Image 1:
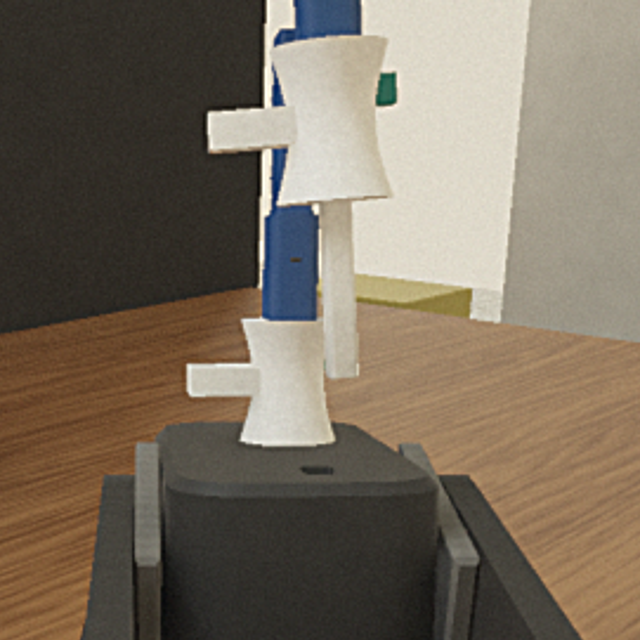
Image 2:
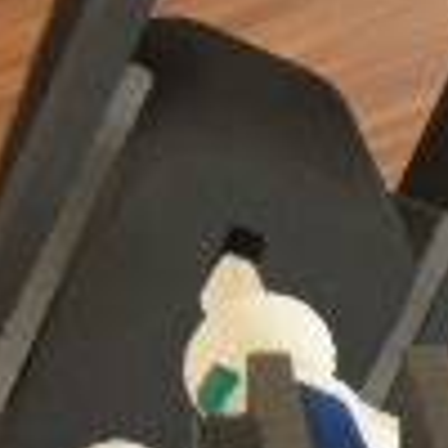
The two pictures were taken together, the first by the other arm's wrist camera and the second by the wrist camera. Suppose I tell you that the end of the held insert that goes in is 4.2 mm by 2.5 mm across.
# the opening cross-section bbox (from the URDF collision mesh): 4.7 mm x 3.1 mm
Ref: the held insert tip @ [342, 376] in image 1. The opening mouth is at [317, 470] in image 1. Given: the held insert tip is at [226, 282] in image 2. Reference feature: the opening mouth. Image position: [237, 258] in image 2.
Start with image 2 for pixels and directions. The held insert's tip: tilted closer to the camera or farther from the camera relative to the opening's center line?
closer
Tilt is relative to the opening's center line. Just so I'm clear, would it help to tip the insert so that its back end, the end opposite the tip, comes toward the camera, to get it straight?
Yes
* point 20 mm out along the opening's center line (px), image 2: [263, 356]
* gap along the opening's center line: 8.5 mm
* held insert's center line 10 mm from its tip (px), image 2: [247, 336]
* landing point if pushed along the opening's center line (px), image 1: [339, 470]
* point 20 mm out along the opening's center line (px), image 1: [322, 242]
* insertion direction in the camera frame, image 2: [-0.01, -0.46, 0.89]
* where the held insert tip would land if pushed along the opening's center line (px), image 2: [216, 244]
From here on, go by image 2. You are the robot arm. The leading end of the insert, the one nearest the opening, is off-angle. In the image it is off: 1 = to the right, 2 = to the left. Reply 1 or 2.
2
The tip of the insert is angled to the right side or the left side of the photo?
It is angled to the left side.
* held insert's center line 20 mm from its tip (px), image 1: [332, 140]
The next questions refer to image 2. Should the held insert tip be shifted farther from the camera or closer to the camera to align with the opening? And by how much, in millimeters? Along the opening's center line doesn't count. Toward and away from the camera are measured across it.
1.5 mm farther
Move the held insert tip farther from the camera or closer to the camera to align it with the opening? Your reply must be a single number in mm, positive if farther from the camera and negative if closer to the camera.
1.5
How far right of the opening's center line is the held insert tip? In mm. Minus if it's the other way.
-1.2
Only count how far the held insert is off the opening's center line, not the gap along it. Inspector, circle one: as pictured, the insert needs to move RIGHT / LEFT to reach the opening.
Right
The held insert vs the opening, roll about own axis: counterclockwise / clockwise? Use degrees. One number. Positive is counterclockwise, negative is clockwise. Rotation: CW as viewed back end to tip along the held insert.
-3
